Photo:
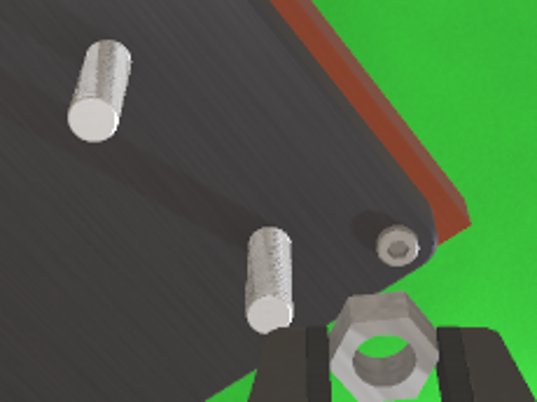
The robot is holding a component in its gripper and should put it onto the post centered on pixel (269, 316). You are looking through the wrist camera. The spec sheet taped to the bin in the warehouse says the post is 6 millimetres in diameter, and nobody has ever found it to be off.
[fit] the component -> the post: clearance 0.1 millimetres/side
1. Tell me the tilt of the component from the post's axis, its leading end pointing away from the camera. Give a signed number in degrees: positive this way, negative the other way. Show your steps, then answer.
If it were straight, the component would be seen about 34° from end-on
It's seen about 34° from end-on
Its tail end leans 34 - 34 = 0°
So: 0
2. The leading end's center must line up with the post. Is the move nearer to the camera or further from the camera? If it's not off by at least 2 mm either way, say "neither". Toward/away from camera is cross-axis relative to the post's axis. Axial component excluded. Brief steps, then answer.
Leading end at [380, 332], post at [269, 316]
Gap along the axis ≈ 29.4 mm
Pushed straight on, it lands at [363, 194]
Its miss has a component of 116.7 px nearer to the camera
Scale that way ≈ 6.99 px/mm
Offset = 116.7 / 6.99 = 16.7 mm
So: Further
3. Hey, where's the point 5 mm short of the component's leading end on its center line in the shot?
[384, 360]
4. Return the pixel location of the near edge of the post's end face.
[267, 296]
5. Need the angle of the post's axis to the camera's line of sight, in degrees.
33
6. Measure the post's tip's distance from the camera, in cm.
17.0 cm
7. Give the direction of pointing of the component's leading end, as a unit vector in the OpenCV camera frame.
[-0.03, -0.49, 0.87]
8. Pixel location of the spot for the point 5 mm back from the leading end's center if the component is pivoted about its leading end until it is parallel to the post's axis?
[384, 360]
